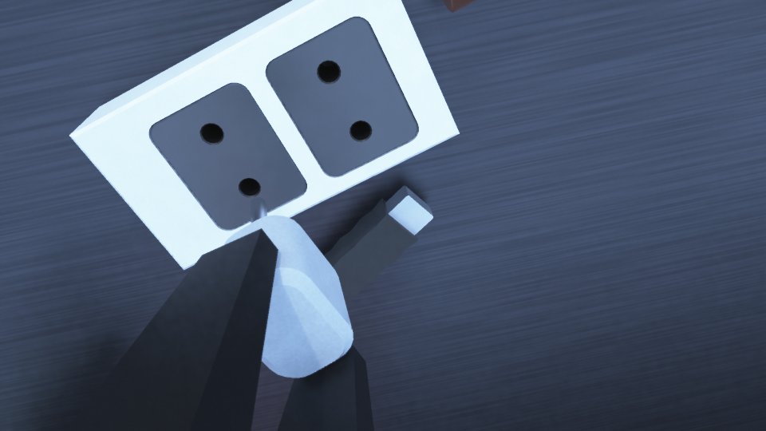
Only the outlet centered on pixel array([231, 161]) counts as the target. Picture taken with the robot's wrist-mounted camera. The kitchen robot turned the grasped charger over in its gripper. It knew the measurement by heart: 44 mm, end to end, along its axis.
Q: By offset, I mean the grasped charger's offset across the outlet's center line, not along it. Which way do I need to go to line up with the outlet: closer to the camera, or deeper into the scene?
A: Closer to the camera.

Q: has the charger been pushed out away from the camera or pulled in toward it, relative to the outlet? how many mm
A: pushed out away from the camera, 11.6 mm

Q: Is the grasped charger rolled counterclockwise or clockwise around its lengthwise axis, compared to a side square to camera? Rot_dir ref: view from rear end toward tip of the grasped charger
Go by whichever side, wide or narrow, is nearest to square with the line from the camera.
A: counterclockwise

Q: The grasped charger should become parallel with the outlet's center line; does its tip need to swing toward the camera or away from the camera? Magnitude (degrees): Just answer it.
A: 0°

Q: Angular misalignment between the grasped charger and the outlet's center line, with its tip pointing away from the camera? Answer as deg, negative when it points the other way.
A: 0

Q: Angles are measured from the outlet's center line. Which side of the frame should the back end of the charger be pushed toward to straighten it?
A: Left

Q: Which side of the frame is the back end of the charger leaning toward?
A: Right

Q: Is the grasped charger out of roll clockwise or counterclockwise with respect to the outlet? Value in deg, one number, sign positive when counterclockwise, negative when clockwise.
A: 3

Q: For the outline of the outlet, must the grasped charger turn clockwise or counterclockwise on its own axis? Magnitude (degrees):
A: clockwise, 3°
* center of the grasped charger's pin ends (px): [277, 227]
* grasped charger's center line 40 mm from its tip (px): [289, 321]
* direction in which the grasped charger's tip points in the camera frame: [-0.22, -0.51, 0.83]
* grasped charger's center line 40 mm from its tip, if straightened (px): [268, 318]
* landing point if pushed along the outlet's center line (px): [279, 207]
